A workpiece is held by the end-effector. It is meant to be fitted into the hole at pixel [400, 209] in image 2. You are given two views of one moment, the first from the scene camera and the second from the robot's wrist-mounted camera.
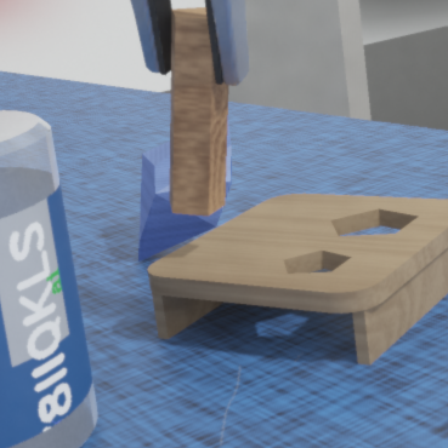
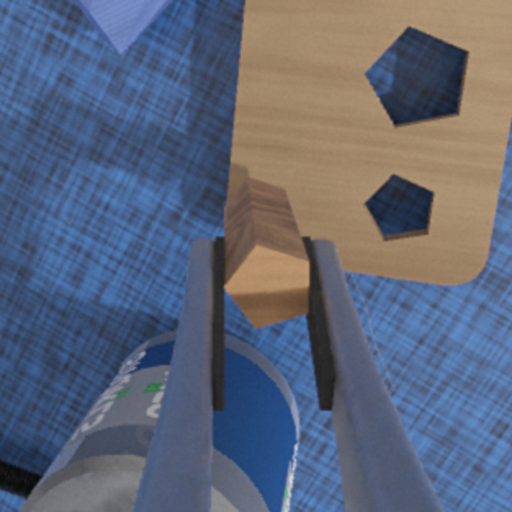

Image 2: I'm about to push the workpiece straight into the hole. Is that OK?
Not yet. Tilt the workpiece's rear end 11° to the left, pivoting on its leading end. Roll it 5° clockwise, as seen from its rear end. Shift the workpiece 32.1 mm to the right and 2.3 mm toward the bottom of the picture. Then push it straight in.
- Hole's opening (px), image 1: (315,262)
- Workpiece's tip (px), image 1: (195,205)
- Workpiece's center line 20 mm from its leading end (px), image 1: (196,129)
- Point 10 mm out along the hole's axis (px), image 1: (310,221)
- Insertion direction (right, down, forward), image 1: [0.12, 0.97, 0.21]
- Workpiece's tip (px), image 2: (257,207)
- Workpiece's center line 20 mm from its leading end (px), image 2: (261,233)
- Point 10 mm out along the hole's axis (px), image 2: (402,220)
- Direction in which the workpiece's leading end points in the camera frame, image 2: [0.00, -0.20, 0.98]
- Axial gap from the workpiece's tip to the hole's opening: 12.7 mm
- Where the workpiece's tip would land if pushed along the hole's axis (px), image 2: (264,194)
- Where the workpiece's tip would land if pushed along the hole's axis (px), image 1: (202,254)

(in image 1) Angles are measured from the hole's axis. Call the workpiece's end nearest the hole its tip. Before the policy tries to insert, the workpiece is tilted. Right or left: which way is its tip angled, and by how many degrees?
Left, 9 degrees

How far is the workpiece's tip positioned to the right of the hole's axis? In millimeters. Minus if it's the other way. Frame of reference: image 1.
-27.0

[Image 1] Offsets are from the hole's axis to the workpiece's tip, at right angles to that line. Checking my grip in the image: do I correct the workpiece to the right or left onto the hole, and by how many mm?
Right, 27.0 mm

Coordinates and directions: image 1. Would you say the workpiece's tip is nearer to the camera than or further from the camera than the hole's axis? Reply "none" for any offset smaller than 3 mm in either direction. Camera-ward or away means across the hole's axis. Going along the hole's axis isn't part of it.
Further

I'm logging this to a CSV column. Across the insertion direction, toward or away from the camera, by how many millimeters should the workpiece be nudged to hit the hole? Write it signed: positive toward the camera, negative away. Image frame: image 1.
17.5
